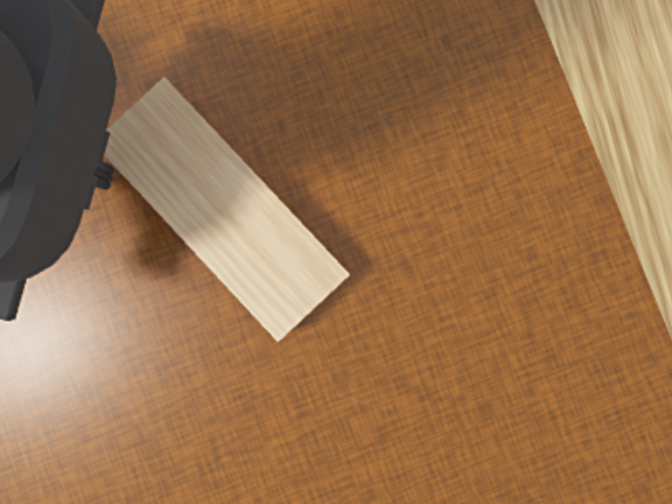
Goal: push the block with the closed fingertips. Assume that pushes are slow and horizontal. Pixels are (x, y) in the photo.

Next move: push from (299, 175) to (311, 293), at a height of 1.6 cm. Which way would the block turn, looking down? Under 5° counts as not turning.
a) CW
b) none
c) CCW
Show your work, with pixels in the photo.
In the photo, it goes mostly down.
The center of mass is at (225, 211).
The push's line passes right of the center of mass.
Pushing down, right of the center of mass, turns it clockwise.
Answer: a
